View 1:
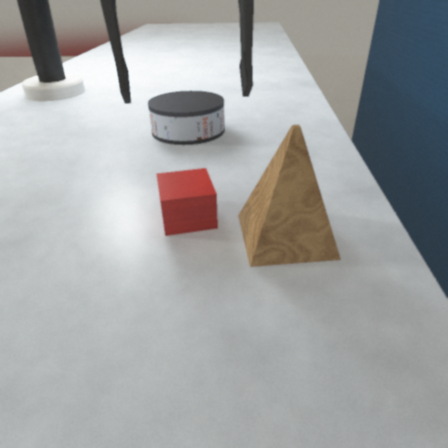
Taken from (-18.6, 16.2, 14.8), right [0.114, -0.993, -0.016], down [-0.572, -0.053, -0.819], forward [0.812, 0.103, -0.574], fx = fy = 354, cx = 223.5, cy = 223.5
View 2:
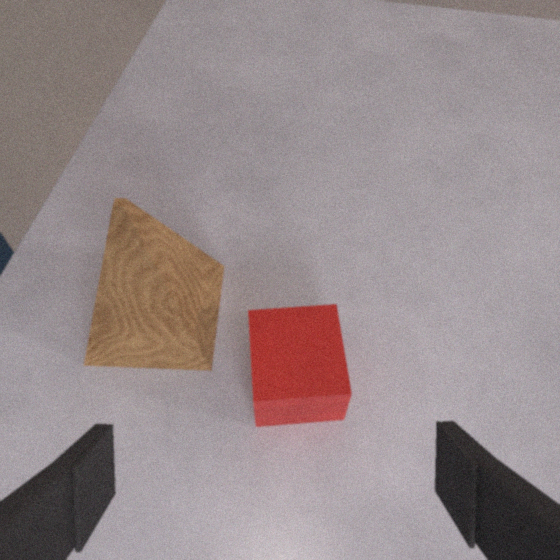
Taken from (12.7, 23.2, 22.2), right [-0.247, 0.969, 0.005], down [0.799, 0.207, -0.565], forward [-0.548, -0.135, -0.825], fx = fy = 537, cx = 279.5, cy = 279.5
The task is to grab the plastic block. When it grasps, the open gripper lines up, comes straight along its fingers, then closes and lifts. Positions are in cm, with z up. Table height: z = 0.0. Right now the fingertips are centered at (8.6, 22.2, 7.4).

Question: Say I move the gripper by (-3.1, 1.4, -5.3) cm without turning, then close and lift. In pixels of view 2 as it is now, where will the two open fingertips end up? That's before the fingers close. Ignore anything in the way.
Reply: (216, 429) and (444, 427)

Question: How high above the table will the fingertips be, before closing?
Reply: 2.1 cm

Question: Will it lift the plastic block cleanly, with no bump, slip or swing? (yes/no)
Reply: no

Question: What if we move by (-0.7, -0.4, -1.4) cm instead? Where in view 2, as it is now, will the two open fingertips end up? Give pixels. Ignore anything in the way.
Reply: (122, 444) and (411, 442)
